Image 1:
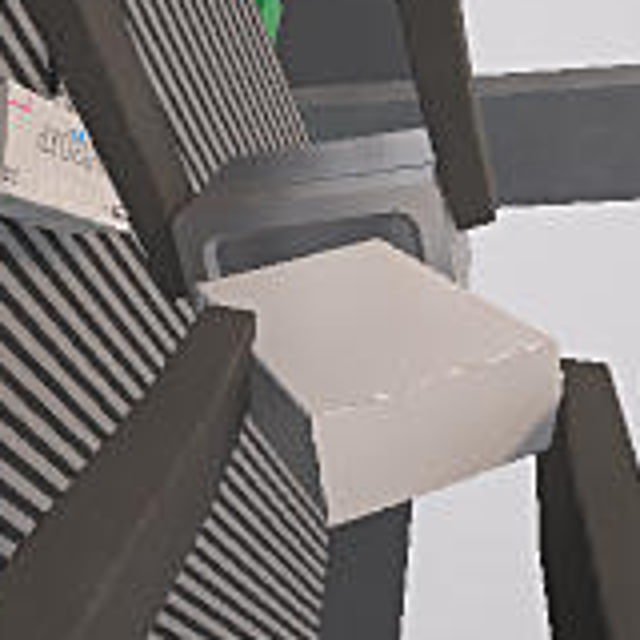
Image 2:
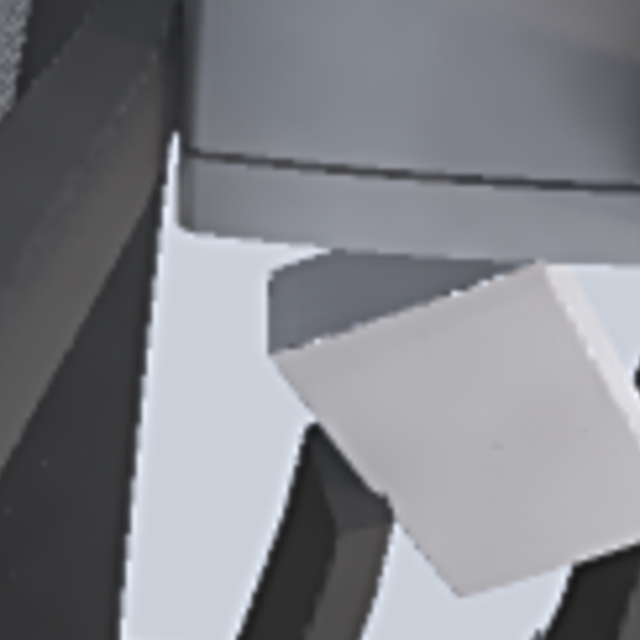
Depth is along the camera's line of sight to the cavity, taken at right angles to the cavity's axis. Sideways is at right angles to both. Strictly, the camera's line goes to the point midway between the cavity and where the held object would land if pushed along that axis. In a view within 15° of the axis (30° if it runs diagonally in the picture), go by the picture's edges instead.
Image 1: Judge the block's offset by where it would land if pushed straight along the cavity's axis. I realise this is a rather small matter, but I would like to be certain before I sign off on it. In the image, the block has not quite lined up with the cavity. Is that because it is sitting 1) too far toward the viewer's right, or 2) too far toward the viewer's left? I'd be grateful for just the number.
2
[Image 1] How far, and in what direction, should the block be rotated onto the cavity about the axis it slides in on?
3 degrees counterclockwise
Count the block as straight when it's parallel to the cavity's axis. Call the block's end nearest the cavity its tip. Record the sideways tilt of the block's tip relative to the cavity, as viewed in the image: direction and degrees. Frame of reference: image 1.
Left, 25°
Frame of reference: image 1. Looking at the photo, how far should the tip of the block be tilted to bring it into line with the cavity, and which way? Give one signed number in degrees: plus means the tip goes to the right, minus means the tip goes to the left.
25°
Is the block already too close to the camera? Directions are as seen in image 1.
Yes
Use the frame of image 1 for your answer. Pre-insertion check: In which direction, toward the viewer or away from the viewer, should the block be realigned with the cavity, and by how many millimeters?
Away from the viewer, 1.8 mm
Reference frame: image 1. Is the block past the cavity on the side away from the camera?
No
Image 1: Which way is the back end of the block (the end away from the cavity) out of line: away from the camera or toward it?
Toward it
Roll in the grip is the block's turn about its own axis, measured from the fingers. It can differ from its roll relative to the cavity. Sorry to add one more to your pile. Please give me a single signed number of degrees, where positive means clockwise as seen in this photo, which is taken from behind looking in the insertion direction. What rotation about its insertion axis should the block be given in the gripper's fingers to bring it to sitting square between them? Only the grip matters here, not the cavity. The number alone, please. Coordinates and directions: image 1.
17
